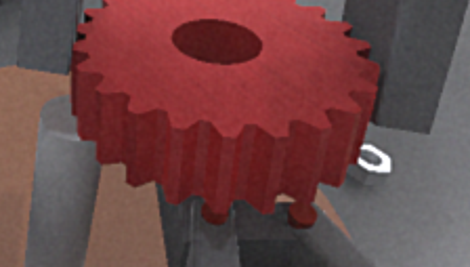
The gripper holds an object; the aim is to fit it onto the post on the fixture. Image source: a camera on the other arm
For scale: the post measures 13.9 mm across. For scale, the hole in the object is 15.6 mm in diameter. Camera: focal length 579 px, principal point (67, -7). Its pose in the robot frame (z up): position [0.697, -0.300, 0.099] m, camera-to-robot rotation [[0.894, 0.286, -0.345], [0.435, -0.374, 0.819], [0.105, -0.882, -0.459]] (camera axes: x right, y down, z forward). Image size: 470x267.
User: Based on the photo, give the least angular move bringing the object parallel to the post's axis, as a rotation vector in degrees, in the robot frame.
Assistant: [-2, 7, 0]
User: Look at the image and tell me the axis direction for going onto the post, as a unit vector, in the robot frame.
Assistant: [0.00, 0.00, -1.00]
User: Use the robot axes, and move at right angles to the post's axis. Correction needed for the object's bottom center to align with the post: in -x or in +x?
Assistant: -x
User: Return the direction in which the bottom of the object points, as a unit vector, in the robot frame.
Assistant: [0.12, 0.04, -0.99]
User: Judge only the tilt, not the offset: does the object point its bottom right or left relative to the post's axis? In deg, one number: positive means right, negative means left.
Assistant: 7.3
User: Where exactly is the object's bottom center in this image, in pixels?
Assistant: (209, 106)
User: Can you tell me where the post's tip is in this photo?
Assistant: (75, 116)
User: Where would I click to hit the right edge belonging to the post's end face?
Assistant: (109, 125)
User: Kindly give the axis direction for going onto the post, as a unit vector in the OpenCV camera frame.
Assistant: [-0.11, 0.88, 0.46]
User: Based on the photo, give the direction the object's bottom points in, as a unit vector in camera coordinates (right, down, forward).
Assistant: [0.02, 0.90, 0.44]
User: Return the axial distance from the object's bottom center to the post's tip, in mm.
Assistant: 9 mm
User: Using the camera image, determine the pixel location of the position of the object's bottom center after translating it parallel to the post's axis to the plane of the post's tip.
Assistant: (199, 141)
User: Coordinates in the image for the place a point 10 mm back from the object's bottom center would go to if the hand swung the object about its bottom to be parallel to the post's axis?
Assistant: (221, 61)
